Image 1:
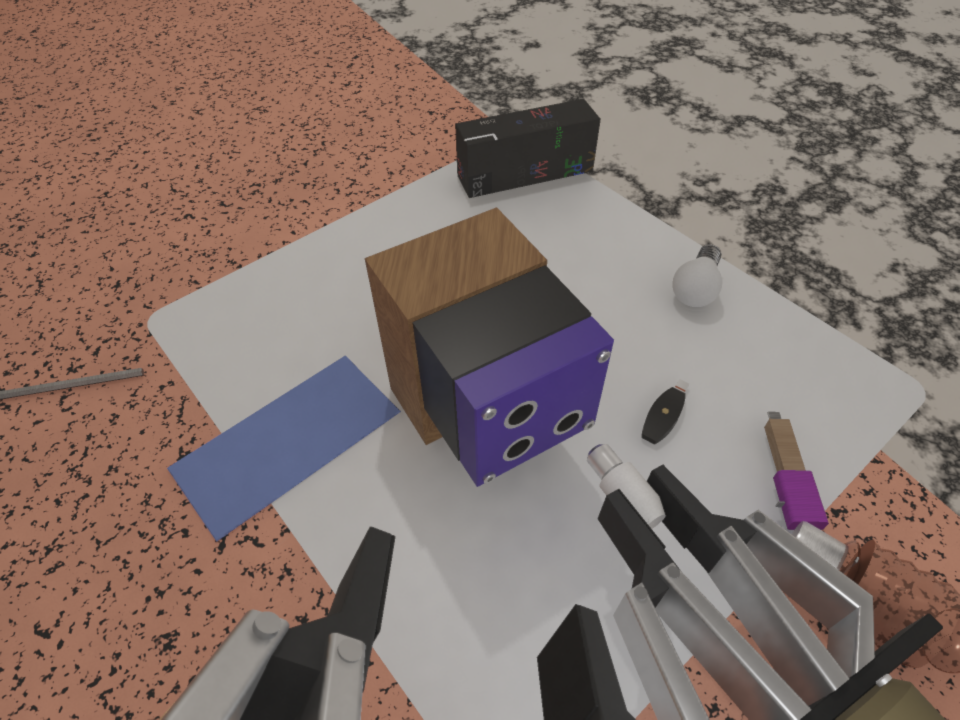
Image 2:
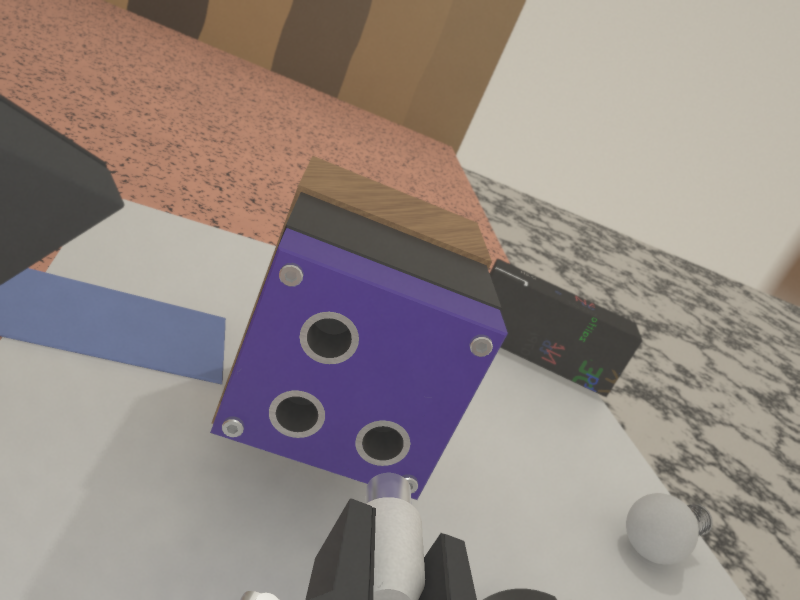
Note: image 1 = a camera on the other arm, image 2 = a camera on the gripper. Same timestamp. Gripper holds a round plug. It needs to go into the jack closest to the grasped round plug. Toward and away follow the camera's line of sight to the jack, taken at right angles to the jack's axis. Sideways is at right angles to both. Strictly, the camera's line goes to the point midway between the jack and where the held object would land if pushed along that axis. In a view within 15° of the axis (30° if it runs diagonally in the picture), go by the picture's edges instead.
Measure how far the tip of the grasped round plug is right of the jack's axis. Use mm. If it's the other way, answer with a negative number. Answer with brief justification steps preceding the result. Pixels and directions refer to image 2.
Tip at (388, 486), jack at (382, 443)
Gap along the axis ≈ 17.7 mm
Pushed straight in, it lands at (388, 445)
Its miss has a component of 5.7 px right
Scale that way ≈ 3.47 px/mm
Offset = 5.7 / 3.47 = 1.6 mm
So: 1.6
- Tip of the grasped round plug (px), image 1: (595, 450)
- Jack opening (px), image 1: (568, 422)
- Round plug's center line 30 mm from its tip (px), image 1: (639, 505)
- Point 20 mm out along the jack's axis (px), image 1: (595, 456)
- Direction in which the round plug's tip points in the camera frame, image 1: [-0.51, -0.67, 0.54]
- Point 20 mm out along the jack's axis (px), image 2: (382, 489)
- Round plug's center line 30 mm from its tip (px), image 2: (388, 574)
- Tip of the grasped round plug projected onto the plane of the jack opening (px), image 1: (571, 420)
